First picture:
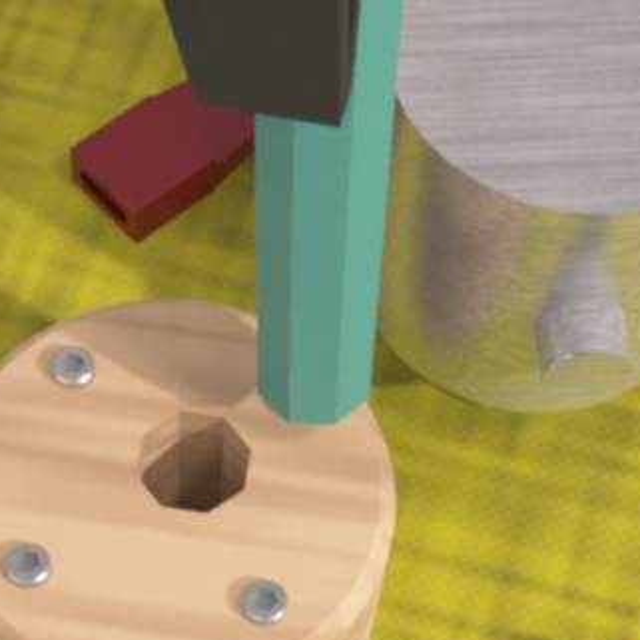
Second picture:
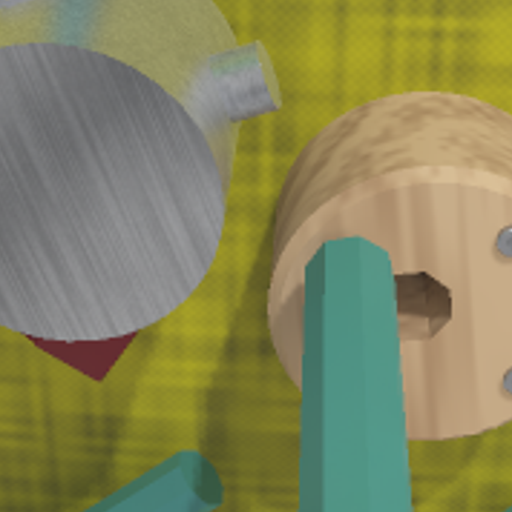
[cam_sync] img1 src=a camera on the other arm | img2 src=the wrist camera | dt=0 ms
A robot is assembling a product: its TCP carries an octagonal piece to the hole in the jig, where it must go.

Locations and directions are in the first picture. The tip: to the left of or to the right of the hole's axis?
Right

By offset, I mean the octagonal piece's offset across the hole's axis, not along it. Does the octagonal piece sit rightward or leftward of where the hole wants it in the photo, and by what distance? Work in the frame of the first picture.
Rightward, 13.1 mm

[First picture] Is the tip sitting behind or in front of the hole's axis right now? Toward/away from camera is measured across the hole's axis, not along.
Behind

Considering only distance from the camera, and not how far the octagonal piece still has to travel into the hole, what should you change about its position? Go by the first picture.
Move it closer to the camera

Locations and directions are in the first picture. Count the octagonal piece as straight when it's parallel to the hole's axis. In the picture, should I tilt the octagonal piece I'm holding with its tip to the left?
Yes

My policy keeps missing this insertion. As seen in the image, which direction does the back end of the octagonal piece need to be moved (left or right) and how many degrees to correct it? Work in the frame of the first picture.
Right, 2.6 degrees
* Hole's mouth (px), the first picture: (193, 461)
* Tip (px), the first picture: (314, 376)
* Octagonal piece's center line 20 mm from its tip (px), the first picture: (318, 275)
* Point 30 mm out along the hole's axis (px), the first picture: (196, 319)
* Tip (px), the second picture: (350, 273)
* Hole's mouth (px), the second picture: (411, 307)
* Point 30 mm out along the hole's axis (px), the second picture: (421, 419)
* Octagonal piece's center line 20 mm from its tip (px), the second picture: (352, 352)
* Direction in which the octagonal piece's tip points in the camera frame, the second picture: [0.00, -0.36, 0.93]
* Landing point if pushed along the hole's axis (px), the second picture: (349, 245)
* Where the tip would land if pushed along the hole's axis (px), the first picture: (309, 413)
